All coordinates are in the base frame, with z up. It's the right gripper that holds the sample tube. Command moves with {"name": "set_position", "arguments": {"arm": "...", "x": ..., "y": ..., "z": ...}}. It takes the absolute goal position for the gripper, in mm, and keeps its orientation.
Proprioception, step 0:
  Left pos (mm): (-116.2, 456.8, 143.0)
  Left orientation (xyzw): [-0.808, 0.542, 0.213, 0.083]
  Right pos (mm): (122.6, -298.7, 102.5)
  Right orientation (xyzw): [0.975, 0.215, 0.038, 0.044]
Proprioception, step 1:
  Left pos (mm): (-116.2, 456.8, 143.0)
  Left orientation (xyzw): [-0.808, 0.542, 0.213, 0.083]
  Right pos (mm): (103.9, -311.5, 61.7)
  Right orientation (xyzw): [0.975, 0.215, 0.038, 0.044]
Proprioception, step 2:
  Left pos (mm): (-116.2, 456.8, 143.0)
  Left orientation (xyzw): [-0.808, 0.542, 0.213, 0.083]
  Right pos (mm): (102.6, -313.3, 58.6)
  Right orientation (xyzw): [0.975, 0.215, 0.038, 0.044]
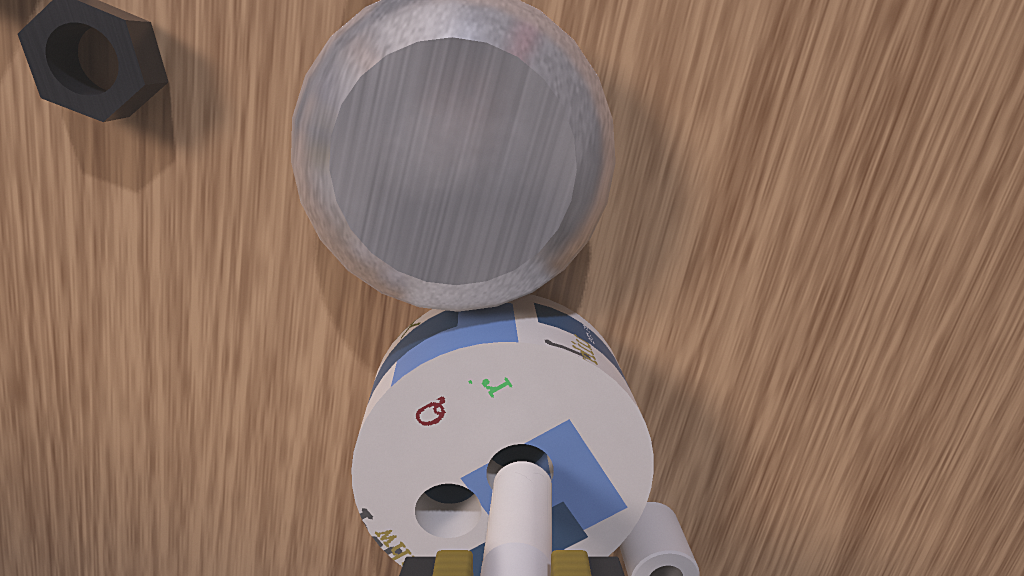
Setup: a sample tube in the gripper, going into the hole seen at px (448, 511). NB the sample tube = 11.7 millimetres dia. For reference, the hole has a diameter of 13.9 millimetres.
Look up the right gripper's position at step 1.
(103.9, -311.5, 61.7)
